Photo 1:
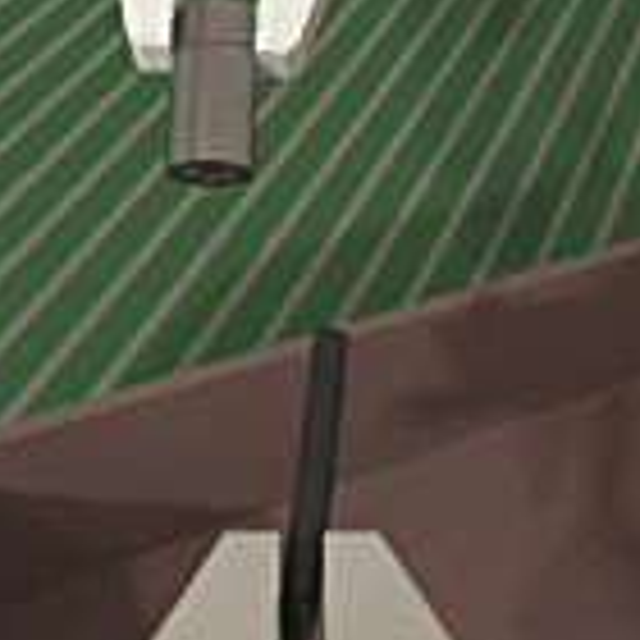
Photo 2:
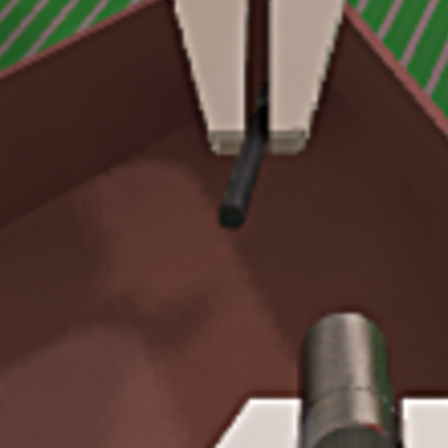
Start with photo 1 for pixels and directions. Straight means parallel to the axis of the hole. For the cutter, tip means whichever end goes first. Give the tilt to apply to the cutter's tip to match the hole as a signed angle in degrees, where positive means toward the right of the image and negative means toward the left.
-8°
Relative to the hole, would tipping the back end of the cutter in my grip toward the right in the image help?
Yes
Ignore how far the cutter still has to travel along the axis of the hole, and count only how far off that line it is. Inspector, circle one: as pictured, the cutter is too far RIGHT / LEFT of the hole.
Right
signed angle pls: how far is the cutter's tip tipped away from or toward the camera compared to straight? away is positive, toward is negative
+6°
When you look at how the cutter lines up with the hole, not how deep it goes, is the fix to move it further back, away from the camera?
Yes
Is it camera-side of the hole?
Yes.
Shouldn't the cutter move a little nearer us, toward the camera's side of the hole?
No
